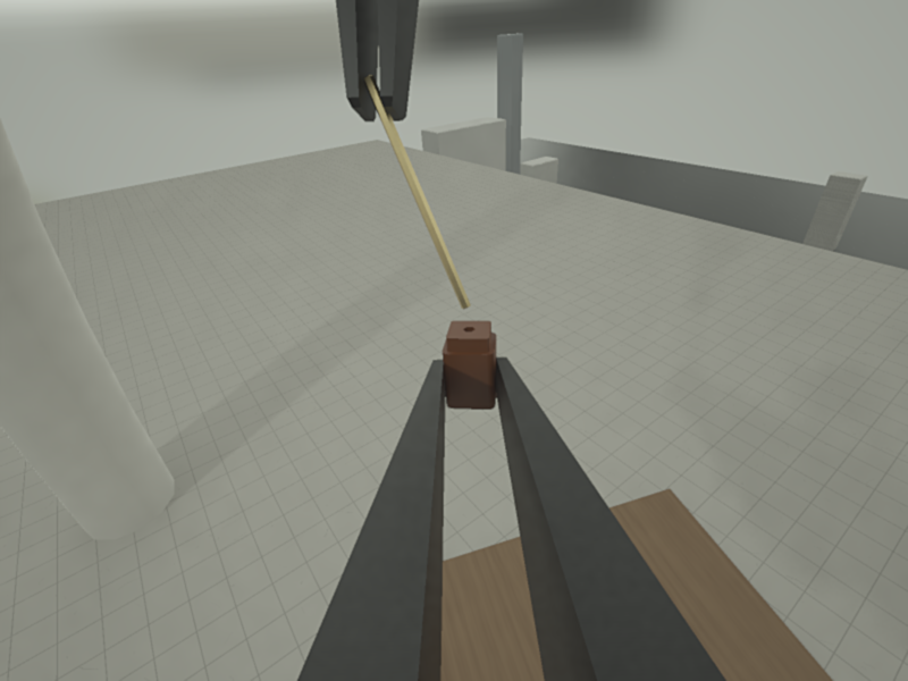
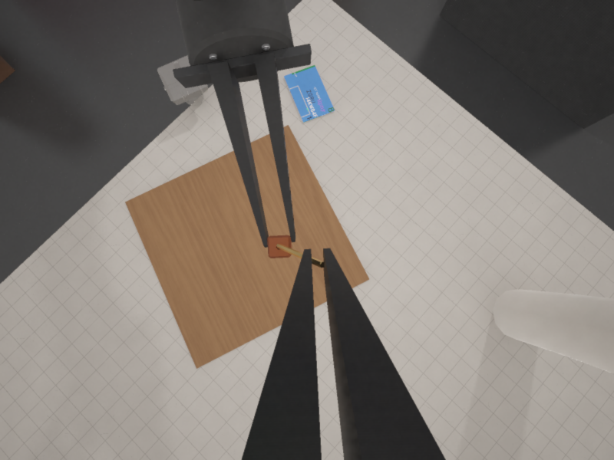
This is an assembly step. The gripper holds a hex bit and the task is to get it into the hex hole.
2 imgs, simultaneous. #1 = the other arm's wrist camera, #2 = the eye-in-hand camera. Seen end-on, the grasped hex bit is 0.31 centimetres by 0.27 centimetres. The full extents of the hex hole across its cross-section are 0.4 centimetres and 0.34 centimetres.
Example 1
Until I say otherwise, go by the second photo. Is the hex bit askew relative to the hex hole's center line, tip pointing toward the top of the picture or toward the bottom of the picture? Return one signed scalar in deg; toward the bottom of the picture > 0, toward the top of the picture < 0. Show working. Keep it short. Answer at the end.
Tip at (278, 245)
50 mm back along its center line: (307, 258)
If it were straight, that would be at (271, 248)
The difference has a component of 10.5 px toward the bottom of the picture
At about 2.01 px/mm, that's 10.5 / 2.01 = 5.2 mm
Its tail end leans asin(5.2 / 50) = 6° that way, so its tip points toward the top of the picture
So: -6
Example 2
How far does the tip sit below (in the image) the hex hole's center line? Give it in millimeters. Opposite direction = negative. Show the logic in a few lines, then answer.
Tip at (278, 245), hex hole at (278, 246)
Gap along the axis ≈ 7.9 mm
Pushed straight in, it lands at (279, 245)
Its miss has a component of 1.4 px toward the top of the picture
Scale that way ≈ 1.47 px/mm
Offset = 1.4 / 1.47 = 1.0 mm
So: -1.0
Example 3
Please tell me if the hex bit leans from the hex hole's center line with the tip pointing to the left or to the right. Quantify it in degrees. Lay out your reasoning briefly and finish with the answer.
Tip at (278, 245)
50 mm back along its center line: (307, 258)
If it were straight, that would be at (271, 248)
The difference has a component of 36.5 px to the right
At about 2.01 px/mm, that's 36.5 / 2.01 = 18.2 mm
Its tail end leans asin(18.2 / 50) = 21° that way, so its tip points to the left
So: 21° left
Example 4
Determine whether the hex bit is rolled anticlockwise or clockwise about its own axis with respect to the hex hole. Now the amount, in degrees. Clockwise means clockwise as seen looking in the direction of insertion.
Can't tell exactly from this view: somewhere between 13° clockwise and 38° anticlockwise. I'd look again from closer, or from another side.
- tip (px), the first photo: (466, 307)
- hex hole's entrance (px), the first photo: (469, 329)
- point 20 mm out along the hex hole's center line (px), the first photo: (466, 267)
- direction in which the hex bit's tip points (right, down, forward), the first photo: [0.39, 0.88, 0.27]
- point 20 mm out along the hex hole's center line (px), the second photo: (276, 247)
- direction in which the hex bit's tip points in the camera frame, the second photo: [-0.38, -0.08, 0.92]
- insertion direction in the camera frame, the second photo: [-0.02, 0.02, 1.00]
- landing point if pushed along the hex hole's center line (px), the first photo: (467, 330)
